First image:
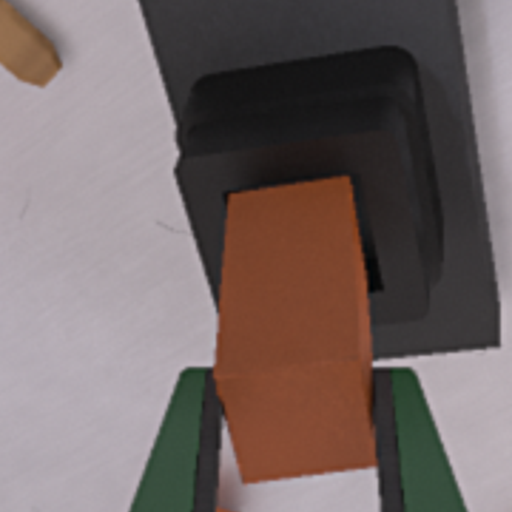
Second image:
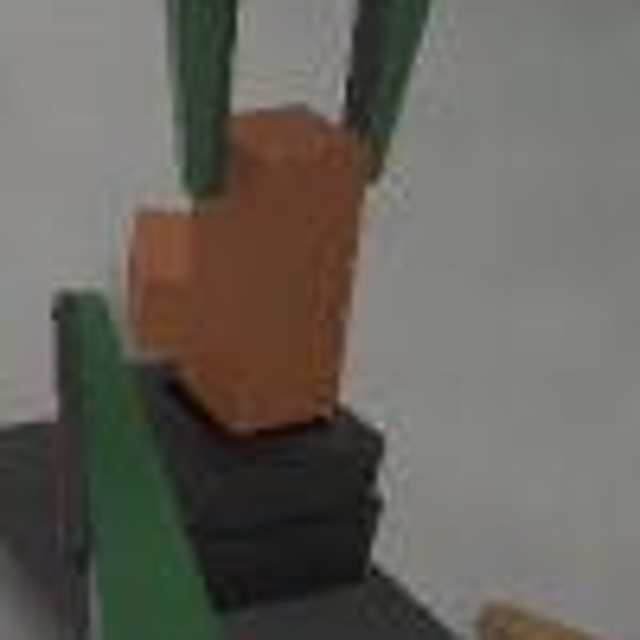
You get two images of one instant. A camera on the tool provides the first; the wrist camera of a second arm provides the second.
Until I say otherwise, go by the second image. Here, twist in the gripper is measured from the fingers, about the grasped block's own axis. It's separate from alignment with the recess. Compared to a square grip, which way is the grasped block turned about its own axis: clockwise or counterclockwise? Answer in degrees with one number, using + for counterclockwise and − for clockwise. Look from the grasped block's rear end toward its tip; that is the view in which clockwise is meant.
+10

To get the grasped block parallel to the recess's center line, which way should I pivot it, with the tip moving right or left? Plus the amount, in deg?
5 deg left

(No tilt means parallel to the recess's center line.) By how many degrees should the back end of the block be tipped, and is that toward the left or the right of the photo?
5°, toward the right.

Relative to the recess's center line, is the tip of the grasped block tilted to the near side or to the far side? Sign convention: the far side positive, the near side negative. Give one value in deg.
+4

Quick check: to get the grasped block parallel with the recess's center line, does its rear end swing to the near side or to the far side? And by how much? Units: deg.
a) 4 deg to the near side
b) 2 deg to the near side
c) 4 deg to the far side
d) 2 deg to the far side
c

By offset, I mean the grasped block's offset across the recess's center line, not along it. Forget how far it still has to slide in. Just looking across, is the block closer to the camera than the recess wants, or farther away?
closer
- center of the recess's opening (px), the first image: [304, 242]
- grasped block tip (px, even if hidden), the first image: [299, 235]
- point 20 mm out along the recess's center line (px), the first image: [290, 314]
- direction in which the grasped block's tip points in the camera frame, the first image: [0.00, -0.62, 0.79]
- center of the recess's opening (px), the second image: [242, 404]
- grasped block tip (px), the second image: [256, 397]
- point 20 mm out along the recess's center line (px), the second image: [264, 297]
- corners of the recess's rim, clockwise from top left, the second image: [152, 381], [261, 367], [335, 429], [222, 446]
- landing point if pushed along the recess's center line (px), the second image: [253, 414]
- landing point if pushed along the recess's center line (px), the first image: [301, 224]

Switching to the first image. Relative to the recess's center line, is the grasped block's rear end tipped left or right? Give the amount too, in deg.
6 deg right

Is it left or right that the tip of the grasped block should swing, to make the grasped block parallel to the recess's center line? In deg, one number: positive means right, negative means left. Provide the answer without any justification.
+6
